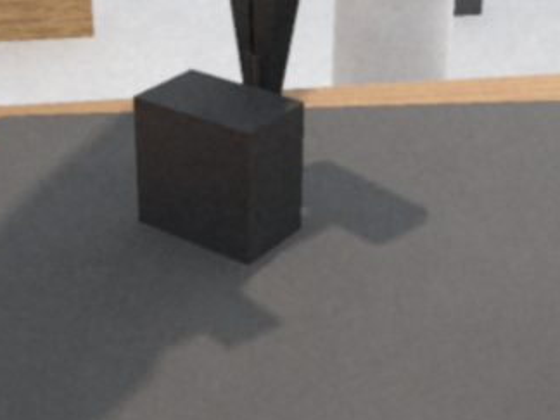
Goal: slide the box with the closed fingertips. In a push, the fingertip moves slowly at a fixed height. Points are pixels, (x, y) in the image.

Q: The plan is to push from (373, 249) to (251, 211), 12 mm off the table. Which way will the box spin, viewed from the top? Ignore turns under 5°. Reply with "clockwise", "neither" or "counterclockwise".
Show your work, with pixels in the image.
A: In the image, it goes mostly left.
The center of mass is at (218, 163). Projected to the push's height, it's at (219, 201).
The push's line passes through the center of mass.
Pushing left, through the center of mass, slides it with almost no turn.
Answer: neither
